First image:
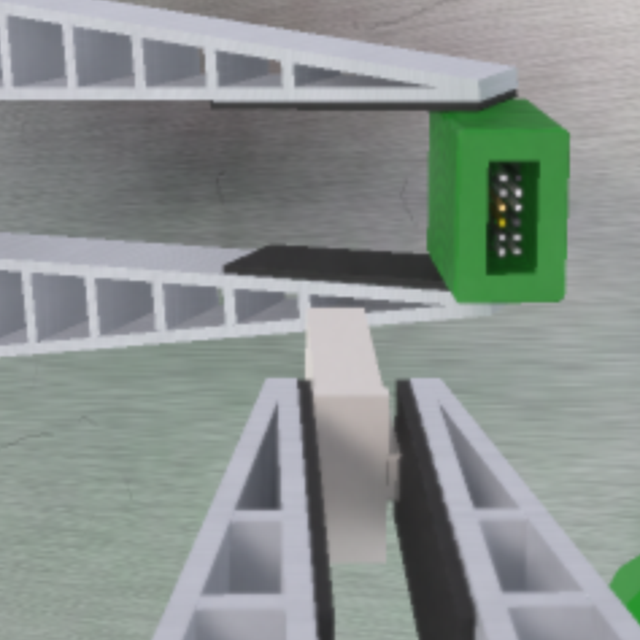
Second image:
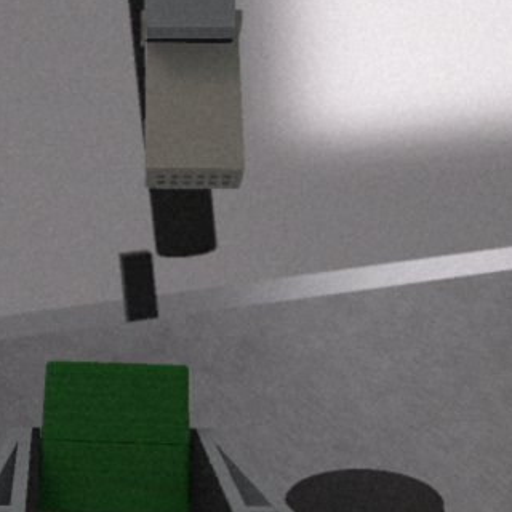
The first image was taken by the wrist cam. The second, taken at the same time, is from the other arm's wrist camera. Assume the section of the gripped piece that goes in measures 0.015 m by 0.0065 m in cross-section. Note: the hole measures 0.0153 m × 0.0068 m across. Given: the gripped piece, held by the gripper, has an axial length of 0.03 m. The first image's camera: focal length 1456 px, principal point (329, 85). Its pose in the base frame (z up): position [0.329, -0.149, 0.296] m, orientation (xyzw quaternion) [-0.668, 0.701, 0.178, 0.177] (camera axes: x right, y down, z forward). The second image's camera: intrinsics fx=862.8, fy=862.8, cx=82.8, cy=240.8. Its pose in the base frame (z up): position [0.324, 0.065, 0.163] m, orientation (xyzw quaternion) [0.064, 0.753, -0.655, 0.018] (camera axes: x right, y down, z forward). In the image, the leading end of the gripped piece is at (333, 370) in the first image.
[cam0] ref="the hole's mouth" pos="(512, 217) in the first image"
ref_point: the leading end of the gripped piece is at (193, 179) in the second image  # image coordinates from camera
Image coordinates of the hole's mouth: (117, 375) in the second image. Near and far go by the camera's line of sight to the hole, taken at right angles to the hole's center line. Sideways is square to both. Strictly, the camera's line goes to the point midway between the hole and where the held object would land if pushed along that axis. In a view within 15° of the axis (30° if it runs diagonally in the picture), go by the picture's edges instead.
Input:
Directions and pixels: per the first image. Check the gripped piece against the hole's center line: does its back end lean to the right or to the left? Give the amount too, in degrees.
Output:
Left, 2°

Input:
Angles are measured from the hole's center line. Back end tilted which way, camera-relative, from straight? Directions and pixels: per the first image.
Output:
Toward the camera.

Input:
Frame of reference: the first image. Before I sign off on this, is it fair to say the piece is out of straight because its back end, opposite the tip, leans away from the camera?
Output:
No

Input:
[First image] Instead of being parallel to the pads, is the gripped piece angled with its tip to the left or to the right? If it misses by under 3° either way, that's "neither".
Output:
neither
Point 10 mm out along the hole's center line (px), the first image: (529, 238)
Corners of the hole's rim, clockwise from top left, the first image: (488, 160), (539, 160), (536, 274), (485, 275)
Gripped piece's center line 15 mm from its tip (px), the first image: (341, 420)
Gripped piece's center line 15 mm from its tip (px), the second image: (191, 97)
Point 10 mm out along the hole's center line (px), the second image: (118, 320)
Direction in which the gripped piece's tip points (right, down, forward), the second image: [-0.03, 0.92, -0.40]
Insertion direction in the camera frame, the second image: [-0.04, 0.90, -0.43]
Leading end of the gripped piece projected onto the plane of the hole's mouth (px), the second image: (195, 325)
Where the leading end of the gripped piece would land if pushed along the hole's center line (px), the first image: (317, 305)
